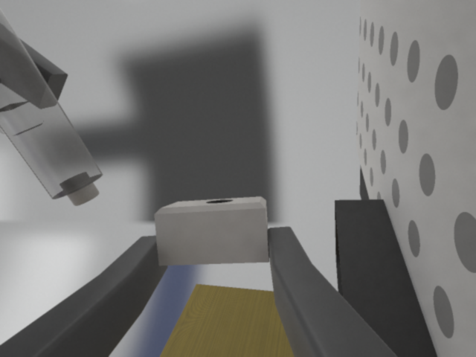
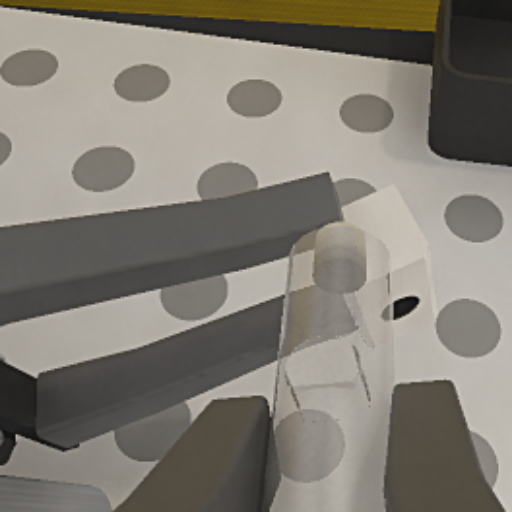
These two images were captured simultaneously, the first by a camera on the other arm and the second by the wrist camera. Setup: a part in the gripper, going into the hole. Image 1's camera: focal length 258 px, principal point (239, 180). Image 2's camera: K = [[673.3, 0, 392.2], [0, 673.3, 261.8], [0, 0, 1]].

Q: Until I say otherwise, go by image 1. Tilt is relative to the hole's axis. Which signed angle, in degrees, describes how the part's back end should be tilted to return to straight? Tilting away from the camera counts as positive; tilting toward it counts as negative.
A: +14°
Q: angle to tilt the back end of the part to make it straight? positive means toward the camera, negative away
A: -14°
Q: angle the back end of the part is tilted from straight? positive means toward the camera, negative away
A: +14°
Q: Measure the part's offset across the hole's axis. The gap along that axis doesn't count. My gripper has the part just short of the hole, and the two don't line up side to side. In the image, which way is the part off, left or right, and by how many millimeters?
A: Left, 43 mm
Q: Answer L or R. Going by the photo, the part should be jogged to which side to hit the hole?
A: R
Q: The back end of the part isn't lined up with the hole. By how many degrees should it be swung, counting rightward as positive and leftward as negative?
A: +22°
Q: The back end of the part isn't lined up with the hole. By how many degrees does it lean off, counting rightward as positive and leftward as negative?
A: -22°
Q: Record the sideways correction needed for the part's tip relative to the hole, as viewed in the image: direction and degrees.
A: Left, 22°
